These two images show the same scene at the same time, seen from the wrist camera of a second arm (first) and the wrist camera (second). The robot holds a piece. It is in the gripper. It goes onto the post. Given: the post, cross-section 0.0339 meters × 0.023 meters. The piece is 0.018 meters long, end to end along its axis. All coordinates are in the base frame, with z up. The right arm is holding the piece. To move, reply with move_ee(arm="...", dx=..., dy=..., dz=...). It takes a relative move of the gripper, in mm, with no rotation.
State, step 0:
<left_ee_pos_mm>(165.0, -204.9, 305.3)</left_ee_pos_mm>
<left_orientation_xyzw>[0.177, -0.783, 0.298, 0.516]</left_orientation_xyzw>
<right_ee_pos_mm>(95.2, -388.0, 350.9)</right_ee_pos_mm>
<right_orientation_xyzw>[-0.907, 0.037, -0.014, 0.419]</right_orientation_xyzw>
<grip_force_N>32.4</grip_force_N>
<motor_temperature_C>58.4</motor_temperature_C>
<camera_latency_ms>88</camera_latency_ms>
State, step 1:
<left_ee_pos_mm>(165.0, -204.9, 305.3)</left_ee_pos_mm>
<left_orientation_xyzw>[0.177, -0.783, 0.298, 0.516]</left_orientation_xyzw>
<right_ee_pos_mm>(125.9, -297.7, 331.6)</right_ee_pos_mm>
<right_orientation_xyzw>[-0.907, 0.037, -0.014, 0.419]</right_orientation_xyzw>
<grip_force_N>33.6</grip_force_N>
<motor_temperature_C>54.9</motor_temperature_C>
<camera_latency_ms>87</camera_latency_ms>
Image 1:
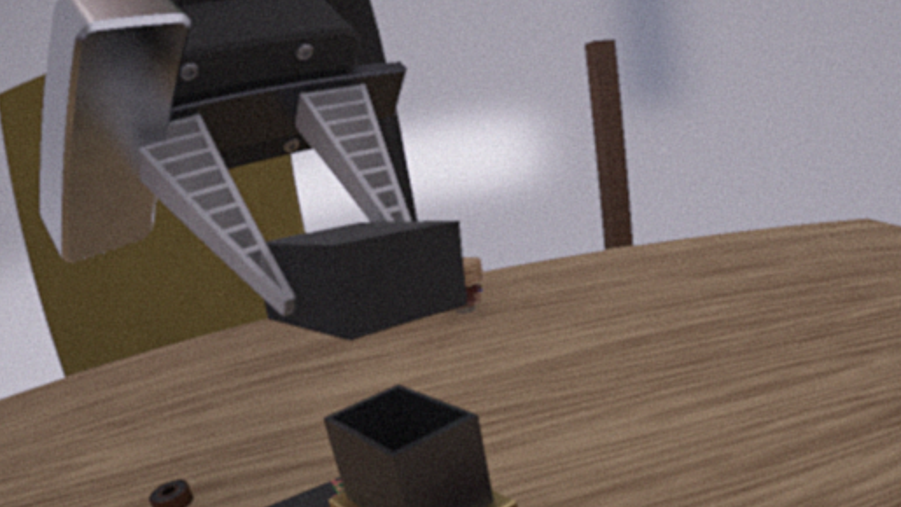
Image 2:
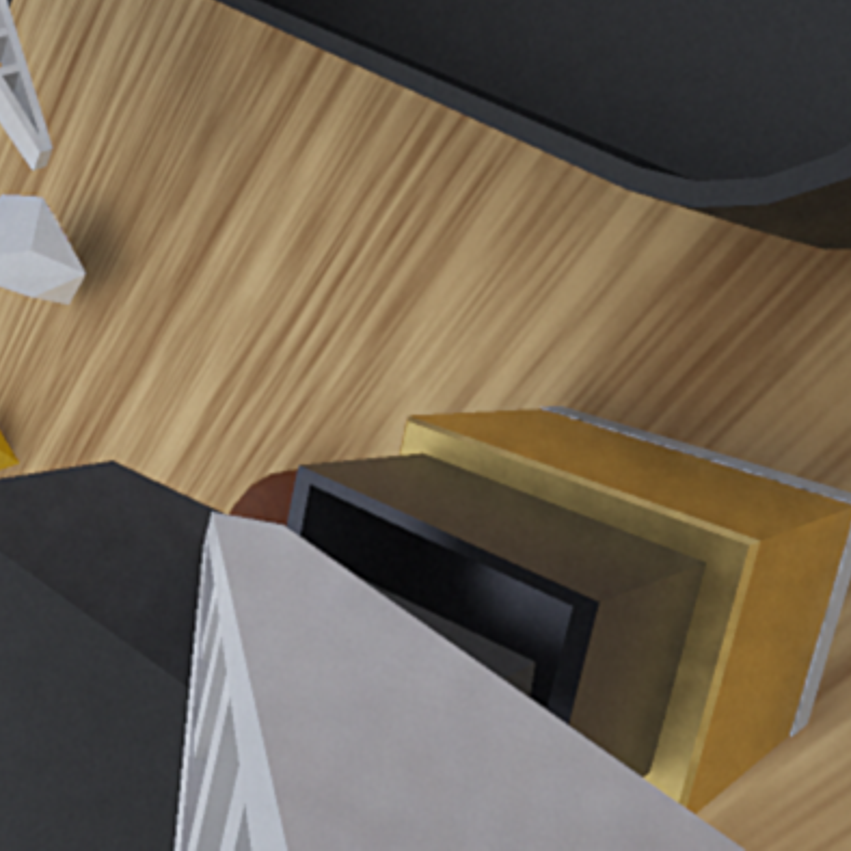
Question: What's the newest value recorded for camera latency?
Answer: 87 ms

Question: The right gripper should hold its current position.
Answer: move_ee(arm="right", dx=0.0, dy=0.0, dz=0.0)
